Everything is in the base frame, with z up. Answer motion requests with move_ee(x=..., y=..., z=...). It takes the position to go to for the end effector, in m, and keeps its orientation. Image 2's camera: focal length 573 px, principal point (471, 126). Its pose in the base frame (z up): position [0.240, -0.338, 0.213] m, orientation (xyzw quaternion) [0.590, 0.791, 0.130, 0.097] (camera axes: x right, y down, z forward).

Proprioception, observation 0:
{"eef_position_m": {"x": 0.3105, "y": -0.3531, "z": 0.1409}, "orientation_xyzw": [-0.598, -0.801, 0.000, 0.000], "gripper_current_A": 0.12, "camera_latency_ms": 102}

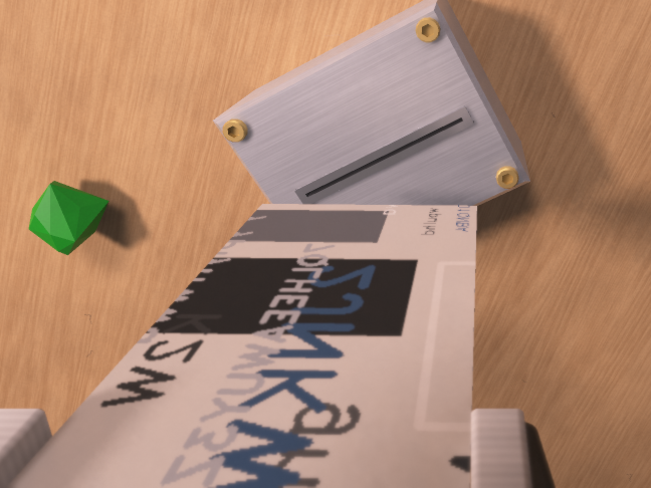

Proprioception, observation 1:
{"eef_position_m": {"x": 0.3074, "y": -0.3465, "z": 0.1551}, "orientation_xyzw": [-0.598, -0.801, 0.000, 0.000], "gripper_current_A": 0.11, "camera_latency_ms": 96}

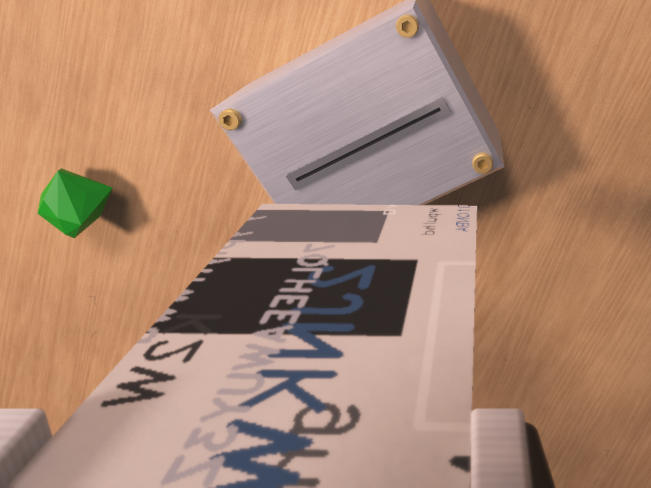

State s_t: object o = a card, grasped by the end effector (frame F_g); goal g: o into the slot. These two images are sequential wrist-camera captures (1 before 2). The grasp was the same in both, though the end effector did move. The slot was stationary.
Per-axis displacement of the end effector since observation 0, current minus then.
{"x": -0.0031, "y": 0.0066, "z": 0.0142}
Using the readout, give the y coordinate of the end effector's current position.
-0.3465
